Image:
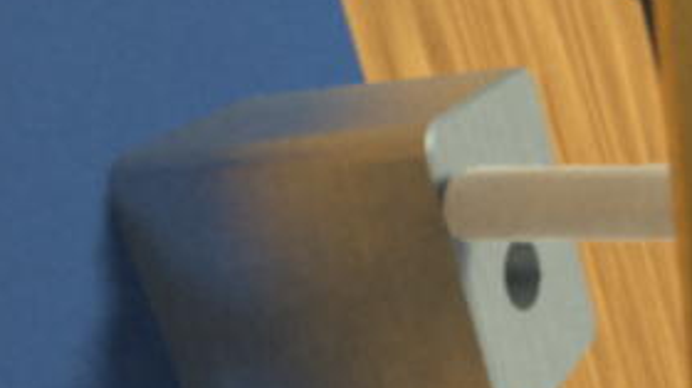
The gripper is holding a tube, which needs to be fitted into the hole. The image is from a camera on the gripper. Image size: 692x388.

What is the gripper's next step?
Tilt the tube's rear end 5 degrees toward the top of the picture and 3 degrees away from the viewer, pivoting on its leading end. Shift the tube 9.7 mm toward the bottom of the picture and 16.8 mm away from the viewer. Then push it straight in.
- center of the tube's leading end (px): (463, 204)
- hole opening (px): (522, 273)
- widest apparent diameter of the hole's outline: 75 px
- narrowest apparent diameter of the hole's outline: 37 px
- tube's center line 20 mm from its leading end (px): (618, 203)
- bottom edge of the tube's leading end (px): (462, 238)
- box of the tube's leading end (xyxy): [443, 171, 482, 238]
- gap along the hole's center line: 1.5 mm
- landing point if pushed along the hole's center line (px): (451, 206)
